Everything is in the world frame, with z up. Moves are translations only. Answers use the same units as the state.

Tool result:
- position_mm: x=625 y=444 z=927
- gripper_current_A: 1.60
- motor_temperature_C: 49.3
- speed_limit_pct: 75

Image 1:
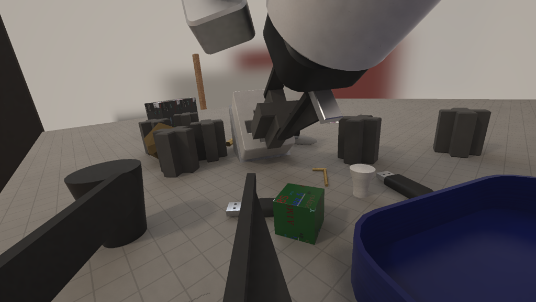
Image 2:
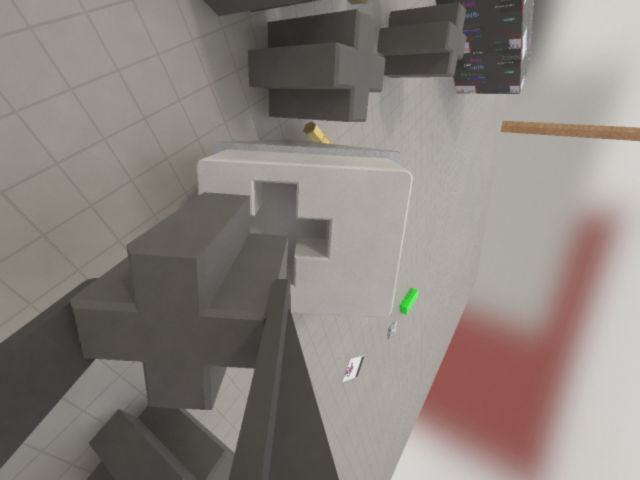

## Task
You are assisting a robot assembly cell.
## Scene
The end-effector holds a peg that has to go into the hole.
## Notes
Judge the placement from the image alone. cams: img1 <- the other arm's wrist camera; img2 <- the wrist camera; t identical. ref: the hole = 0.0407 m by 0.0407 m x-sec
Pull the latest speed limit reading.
75%
